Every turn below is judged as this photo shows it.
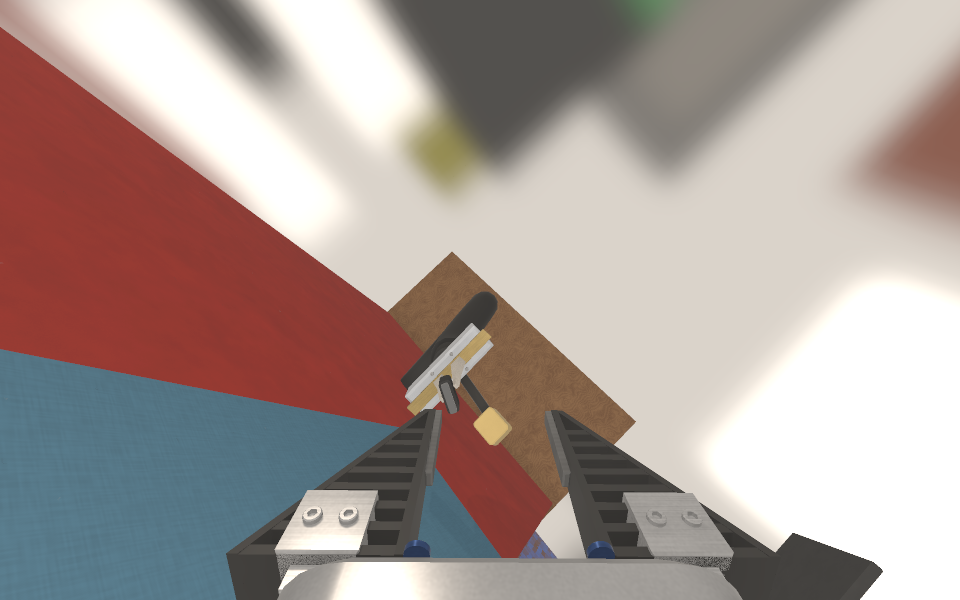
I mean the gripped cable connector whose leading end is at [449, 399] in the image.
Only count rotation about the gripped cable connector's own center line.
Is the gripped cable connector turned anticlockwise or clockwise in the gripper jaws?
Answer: clockwise

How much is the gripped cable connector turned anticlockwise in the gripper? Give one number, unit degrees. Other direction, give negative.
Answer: -27
